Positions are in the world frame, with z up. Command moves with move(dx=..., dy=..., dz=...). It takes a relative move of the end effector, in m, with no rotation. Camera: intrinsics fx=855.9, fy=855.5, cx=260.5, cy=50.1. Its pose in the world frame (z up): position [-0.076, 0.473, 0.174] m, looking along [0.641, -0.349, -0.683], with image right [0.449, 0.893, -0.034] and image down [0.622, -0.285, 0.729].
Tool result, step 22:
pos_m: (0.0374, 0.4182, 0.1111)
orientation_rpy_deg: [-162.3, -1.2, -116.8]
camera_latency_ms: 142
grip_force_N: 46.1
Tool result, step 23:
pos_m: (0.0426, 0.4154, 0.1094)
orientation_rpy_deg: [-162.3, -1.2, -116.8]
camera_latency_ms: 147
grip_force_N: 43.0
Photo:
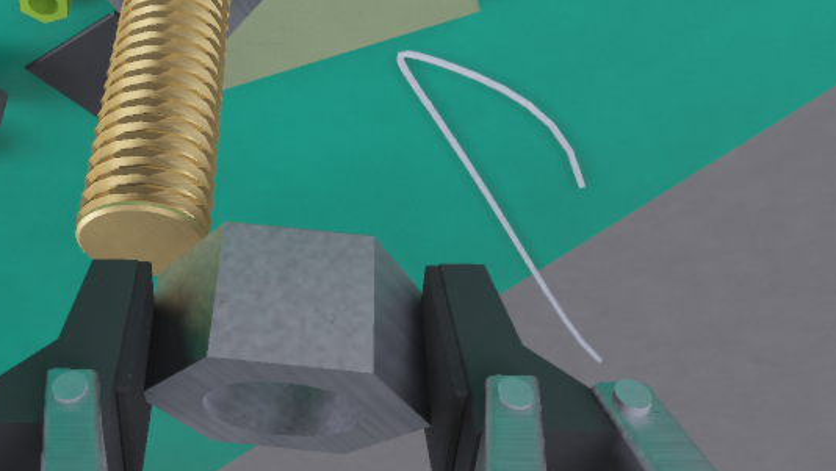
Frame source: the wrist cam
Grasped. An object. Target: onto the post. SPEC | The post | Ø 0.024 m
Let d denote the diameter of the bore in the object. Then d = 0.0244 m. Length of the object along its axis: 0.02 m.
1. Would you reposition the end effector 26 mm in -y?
move(dx=0.0000, dy=-0.0260, dz=0.0000)
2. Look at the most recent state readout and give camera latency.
147 ms
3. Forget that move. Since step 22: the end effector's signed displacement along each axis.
(0.0052, -0.0028, -0.0017)
